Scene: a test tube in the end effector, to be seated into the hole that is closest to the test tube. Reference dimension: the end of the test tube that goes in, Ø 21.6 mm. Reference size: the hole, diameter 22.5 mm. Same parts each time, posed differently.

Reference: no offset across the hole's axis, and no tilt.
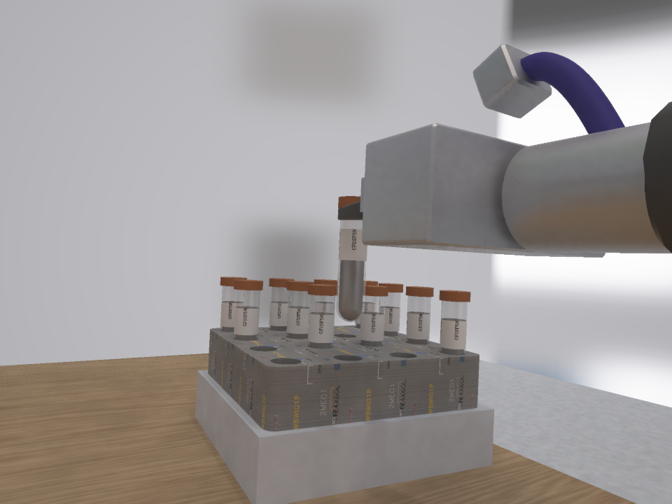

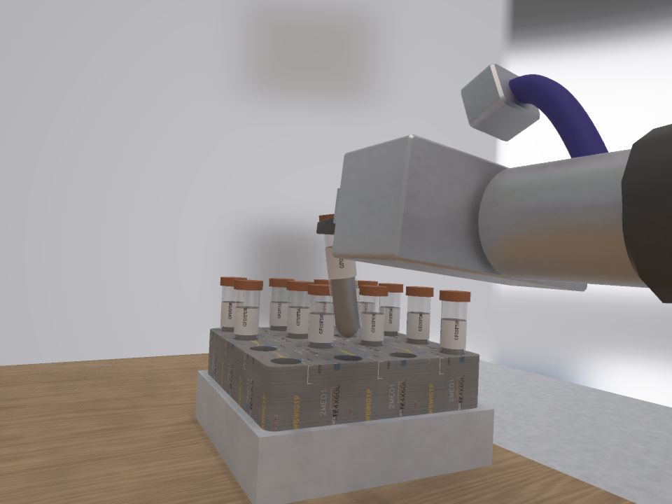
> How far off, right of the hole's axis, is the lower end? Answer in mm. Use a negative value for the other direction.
-0.1
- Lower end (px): (348, 337)

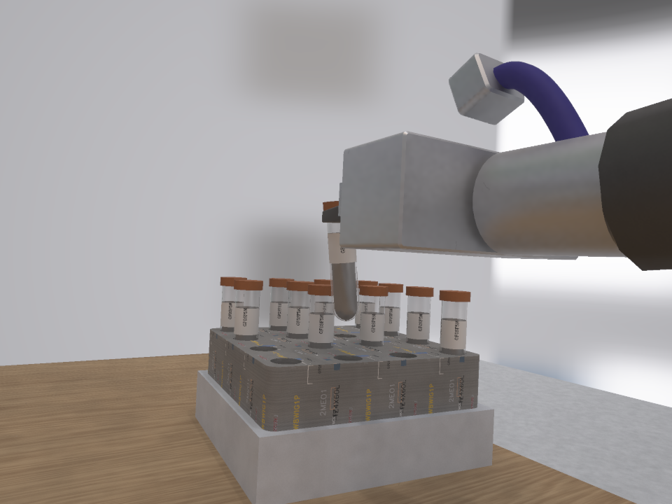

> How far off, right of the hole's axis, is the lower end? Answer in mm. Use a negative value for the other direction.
-2.3
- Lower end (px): (346, 320)

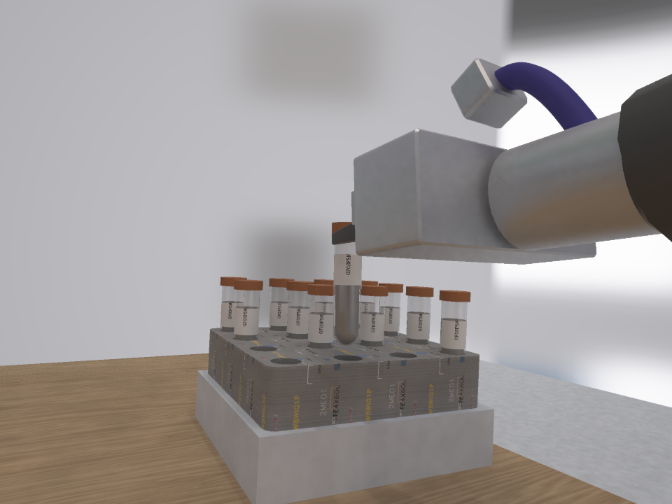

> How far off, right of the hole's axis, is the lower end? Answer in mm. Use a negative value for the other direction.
-1.6
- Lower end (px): (346, 345)

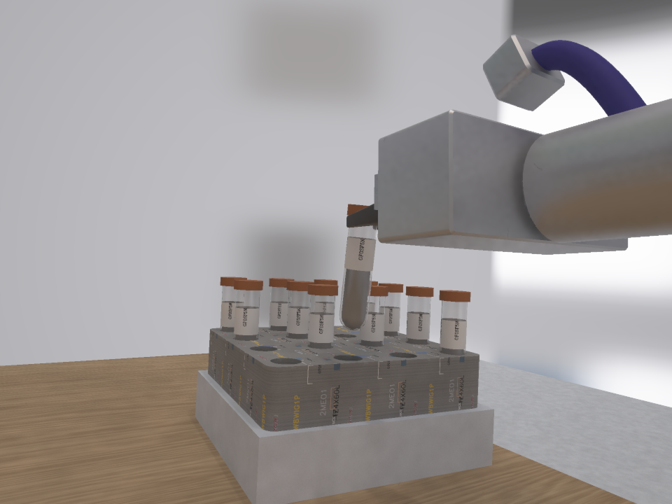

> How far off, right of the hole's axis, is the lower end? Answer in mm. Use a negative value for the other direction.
2.0
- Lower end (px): (351, 329)

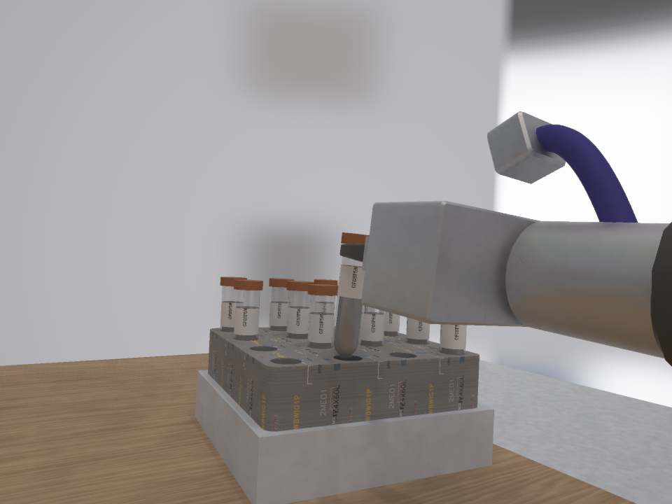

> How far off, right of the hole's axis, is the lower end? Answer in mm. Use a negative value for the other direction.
-3.0
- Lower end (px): (344, 357)

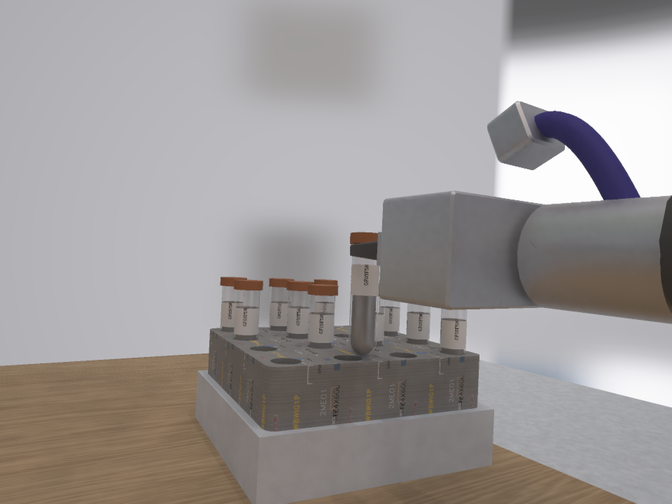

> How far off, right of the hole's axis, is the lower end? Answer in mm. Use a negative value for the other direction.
10.5
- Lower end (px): (361, 356)

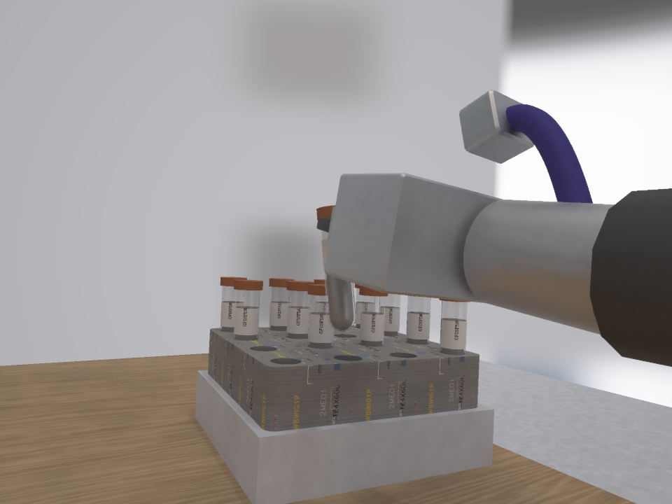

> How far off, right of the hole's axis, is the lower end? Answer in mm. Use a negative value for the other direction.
-4.9
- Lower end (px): (342, 331)
